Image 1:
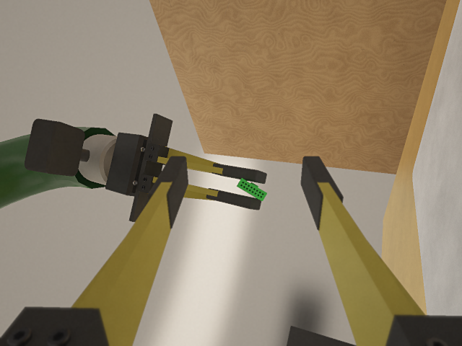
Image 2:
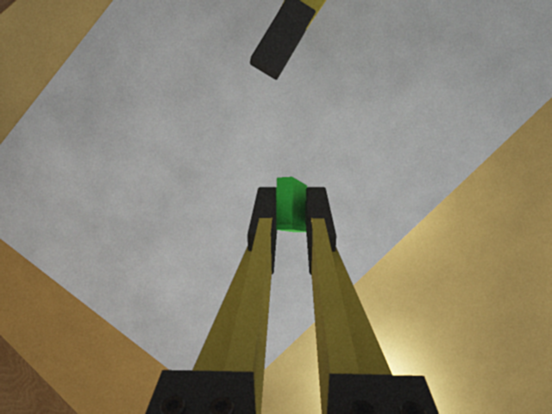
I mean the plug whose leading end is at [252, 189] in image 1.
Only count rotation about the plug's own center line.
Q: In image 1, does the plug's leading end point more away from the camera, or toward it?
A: Toward
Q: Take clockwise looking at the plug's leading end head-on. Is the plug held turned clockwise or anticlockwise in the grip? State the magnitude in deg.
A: Clockwise, 18°
